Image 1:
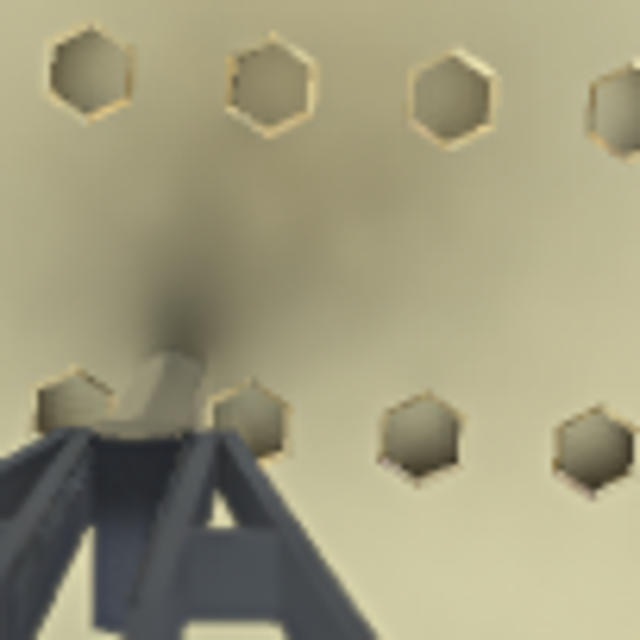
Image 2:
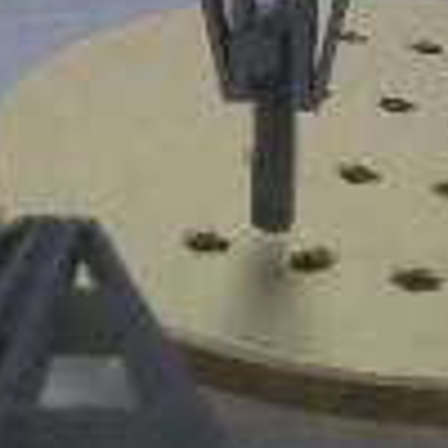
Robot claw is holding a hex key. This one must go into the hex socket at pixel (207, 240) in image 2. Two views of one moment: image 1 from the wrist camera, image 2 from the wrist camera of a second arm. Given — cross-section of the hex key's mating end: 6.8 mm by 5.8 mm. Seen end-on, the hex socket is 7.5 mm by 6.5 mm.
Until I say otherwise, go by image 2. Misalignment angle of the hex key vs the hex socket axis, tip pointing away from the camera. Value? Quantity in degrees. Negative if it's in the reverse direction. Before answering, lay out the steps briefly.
If it were straight, the hex key would be seen about 62° from end-on
It's seen about 60° from end-on
Its tail end leans 62 - 60 = 2° toward the camera, so its tip points away from the camera
Final answer: +2
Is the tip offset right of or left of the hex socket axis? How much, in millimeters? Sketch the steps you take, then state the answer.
Tip at [273, 224], hex socket at [207, 240]
Gap along the axis ≈ 2.3 mm
Pushed straight in, it lands at [273, 238]
Its miss has a component of 65.7 px right
Scale that way ≈ 6.83 px/mm
Offset = 65.7 / 6.83 = 9.6 mm
Final answer: Right, 9.6 mm
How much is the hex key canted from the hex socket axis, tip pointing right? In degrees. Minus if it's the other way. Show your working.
Tip at [273, 224]
30 mm back along its center line: [276, 33]
If it were straight, that would be at [281, 31]
The difference has a component of 5.2 px left
At about 7.31 px/mm, that's 5.2 / 7.31 = 0.7 mm
Its tail end leans asin(0.7 / 30) = 1° that way, so its tip points right
Final answer: +1
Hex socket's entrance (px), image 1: [71, 416]
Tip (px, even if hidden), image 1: [172, 385]
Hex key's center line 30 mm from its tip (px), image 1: [136, 468]
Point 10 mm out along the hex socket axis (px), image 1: [57, 438]
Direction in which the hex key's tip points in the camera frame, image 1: [0.01, -0.23, 0.97]
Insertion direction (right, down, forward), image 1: [-0.01, -0.20, 0.98]
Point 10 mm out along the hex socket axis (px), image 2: [208, 178]
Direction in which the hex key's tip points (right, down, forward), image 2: [0.01, 0.87, 0.50]
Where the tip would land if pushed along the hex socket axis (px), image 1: [174, 380]
